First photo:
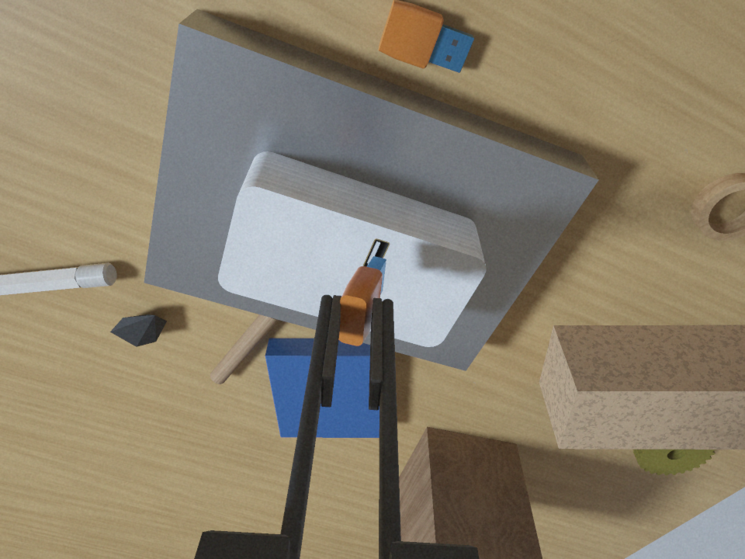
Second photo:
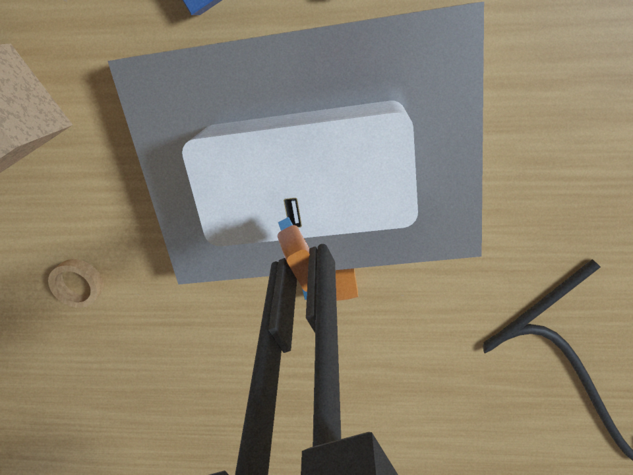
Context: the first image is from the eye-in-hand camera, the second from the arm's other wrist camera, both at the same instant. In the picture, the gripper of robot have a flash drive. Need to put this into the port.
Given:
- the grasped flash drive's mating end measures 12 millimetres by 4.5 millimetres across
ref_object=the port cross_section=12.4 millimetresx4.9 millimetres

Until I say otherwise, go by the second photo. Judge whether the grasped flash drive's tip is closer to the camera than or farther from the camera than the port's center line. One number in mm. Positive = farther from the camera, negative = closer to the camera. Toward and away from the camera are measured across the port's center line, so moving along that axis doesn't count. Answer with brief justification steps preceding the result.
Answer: The second photo: leading end at (289, 231), port at (292, 213)
The first photo: leading end at (377, 273), port at (376, 255)
Let g be the gap along the axis, d the offset away from the second photo's camera, and s the offset to the right in the second photo
s ≈ 0.9 mm
In the second photo it looks 7.0 mm out along the axis: 0.4 g + 0.92 d - 0.01 s = 7.0
In the first photo it looks 5.9 mm out along the axis: 0.58 g - 0.59 d - 0.56 s = 5.9
Solving: g = 13.0 mm, d = 2.0 mm
Answer: +2.0

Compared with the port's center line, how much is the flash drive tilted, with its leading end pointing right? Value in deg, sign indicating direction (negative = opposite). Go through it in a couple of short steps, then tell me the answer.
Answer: Leading end at (289, 231)
20 mm back along its center line: (300, 257)
If it were straight, that would be at (282, 256)
The difference has a component of 16.8 px right
At about 2.95 px/mm, that's 16.8 / 2.95 = 5.7 mm
Its tail end leans asin(5.7 / 20) = 17° that way, so its leading end points left
Answer: -17

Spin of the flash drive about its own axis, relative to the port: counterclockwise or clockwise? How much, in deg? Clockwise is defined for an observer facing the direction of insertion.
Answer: Counterclockwise, 16 degrees

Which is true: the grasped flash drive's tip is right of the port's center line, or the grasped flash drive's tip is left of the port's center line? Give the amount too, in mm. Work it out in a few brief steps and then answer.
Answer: Leading end at (289, 231), port at (292, 213)
Gap along the axis ≈ 13.1 mm
Pushed straight in, it lands at (293, 218)
Its miss has a component of 2.1 px right
Scale that way ≈ 2.49 px/mm
Offset = 2.1 / 2.49 = 0.8 mm
Answer: Right, 0.8 mm
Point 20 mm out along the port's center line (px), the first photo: (375, 292)
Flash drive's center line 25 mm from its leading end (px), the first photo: (355, 313)
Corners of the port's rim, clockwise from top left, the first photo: (375, 238), (389, 243), (376, 270), (363, 266)
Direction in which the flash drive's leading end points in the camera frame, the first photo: [0.26, -0.46, 0.85]
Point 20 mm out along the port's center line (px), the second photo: (286, 234)
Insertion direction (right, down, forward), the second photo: [0.07, -0.43, 0.90]
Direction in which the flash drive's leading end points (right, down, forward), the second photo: [-0.22, -0.45, 0.87]
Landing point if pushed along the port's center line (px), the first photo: (378, 250)
